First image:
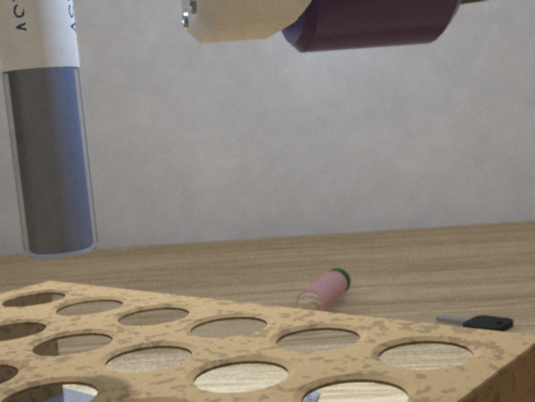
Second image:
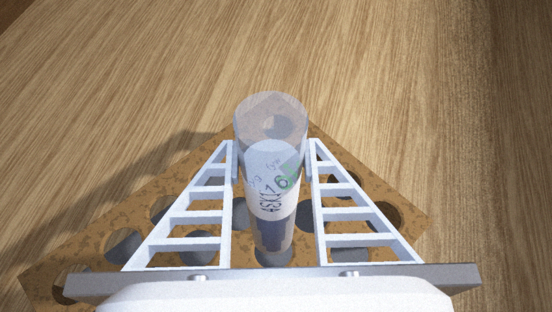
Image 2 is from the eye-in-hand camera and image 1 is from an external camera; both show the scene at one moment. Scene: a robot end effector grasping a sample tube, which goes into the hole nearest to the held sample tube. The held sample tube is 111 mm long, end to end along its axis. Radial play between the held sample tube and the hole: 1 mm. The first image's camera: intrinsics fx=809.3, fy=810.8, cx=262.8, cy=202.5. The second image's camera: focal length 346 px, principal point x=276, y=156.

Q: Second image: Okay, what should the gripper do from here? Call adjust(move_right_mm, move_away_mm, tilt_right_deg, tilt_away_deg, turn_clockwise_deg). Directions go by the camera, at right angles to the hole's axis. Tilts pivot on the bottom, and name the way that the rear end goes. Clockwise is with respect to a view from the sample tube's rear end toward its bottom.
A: adjust(0.3, 0.0, 0, 0, 0)
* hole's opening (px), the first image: x=72, y=341
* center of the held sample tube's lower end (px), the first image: x=62, y=251
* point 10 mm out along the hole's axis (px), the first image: x=69, y=310
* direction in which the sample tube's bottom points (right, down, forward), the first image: [0.09, 0.99, 0.11]
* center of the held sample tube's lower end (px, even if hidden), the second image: x=272, y=236
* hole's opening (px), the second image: x=273, y=249
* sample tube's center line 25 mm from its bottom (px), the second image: x=272, y=220
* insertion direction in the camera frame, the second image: [0.00, 0.51, 0.86]
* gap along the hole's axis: 29 mm
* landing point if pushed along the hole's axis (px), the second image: x=272, y=250
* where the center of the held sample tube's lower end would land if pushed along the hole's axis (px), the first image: x=72, y=341
